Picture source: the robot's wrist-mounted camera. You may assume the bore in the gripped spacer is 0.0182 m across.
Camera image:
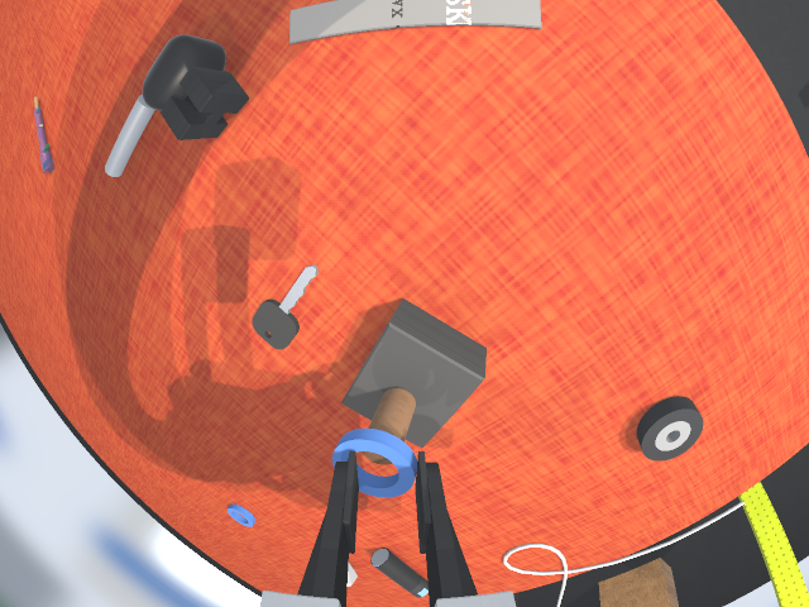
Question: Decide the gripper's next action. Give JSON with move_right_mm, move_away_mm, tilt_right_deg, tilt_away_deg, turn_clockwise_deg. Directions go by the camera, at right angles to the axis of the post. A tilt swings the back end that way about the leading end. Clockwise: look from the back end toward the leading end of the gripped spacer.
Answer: {"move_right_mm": -0.1, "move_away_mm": -2.0, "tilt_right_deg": 1, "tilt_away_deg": 2, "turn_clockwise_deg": 0}
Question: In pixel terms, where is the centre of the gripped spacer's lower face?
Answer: x=377, y=458
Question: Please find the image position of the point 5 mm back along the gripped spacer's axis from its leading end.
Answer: x=373, y=469
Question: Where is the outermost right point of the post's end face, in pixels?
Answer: x=394, y=459
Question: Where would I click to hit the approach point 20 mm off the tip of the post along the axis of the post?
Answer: x=360, y=499
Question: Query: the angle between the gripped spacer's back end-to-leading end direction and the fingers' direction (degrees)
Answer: 15°
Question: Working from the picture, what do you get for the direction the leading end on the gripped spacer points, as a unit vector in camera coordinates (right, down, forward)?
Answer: [0.22, -0.36, 0.90]
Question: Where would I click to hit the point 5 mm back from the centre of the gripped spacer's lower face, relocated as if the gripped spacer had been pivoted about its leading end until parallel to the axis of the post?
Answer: x=373, y=469
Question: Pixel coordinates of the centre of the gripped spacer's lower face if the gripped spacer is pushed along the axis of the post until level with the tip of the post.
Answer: x=377, y=457
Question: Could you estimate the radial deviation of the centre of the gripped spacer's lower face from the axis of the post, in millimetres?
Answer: 2 mm
